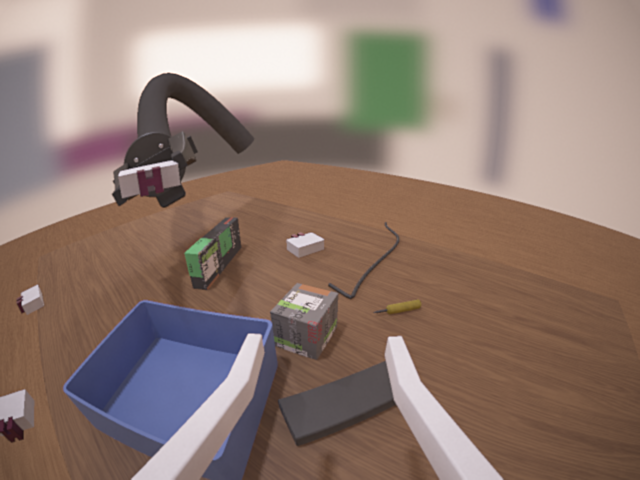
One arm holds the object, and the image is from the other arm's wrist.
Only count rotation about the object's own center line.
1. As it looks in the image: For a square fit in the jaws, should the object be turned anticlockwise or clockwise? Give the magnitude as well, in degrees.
anticlockwise, 19°
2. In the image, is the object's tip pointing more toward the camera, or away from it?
toward
